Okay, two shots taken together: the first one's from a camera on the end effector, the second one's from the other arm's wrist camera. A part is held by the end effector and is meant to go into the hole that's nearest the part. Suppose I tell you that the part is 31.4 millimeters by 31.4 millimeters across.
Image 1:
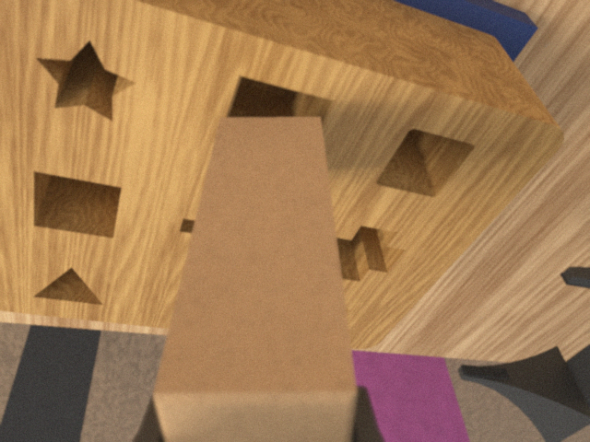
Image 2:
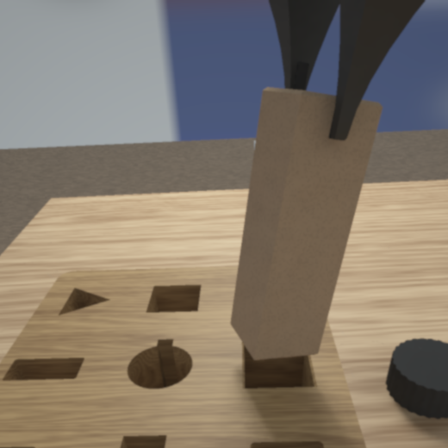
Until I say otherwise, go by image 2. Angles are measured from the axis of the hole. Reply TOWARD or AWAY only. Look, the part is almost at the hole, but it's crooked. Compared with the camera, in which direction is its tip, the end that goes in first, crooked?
TOWARD
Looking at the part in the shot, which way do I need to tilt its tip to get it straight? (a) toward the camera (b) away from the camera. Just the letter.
b
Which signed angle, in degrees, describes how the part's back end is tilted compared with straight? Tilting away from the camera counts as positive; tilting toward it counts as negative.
+8°
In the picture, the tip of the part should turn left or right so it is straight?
right
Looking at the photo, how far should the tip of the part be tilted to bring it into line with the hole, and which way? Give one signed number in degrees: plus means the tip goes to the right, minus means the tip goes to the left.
8°
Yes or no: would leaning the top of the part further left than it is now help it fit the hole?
yes
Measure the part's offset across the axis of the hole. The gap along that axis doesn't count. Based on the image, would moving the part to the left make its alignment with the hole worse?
Yes
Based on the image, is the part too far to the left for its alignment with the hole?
Yes
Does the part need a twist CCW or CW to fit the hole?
It needs a 19° twist CW.
